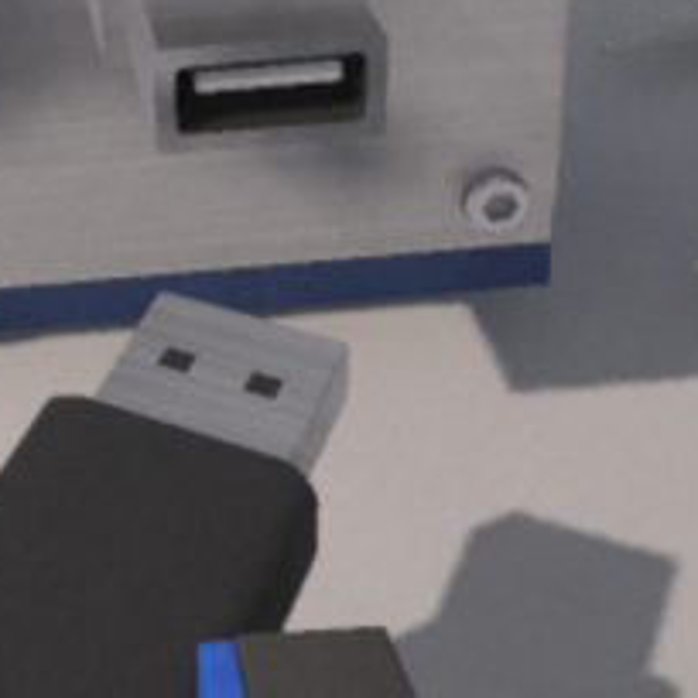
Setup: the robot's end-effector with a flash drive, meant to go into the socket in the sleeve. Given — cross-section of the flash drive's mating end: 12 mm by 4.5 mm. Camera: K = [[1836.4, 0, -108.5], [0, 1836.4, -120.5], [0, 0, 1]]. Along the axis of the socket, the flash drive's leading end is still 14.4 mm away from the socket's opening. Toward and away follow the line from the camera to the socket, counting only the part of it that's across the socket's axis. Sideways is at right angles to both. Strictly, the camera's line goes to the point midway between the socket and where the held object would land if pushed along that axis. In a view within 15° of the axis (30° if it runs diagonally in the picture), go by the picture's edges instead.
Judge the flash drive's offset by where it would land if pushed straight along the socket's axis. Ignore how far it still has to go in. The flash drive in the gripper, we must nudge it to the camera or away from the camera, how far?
To the camera, 7.3 mm.
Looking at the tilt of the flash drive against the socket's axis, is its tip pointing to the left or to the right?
Right
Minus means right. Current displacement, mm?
6.5 mm
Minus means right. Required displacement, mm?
-6.5 mm
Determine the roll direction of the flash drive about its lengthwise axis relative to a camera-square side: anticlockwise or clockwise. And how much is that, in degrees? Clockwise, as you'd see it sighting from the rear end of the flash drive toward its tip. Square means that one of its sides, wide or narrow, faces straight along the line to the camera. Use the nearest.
Anticlockwise, 22°
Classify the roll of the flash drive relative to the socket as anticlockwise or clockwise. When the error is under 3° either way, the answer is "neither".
neither
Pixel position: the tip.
(253,343)
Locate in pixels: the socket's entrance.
(270,94)
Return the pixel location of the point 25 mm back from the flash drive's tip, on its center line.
(83,643)
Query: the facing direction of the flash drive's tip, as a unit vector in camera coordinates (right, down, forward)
[0.49, -0.42, 0.76]
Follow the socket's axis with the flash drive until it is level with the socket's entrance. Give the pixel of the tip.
(211,212)
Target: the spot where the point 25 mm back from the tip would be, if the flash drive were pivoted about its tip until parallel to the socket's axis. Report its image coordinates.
(356,662)
